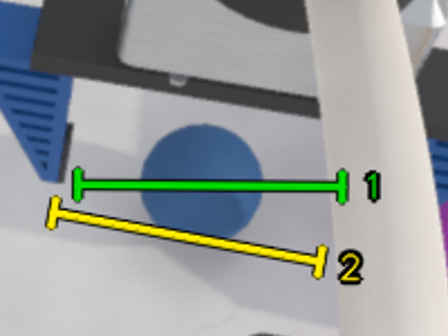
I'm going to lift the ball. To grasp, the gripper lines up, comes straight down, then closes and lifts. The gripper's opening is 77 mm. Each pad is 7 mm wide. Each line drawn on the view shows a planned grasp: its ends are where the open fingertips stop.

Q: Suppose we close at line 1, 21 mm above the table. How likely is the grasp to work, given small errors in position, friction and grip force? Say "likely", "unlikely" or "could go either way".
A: likely
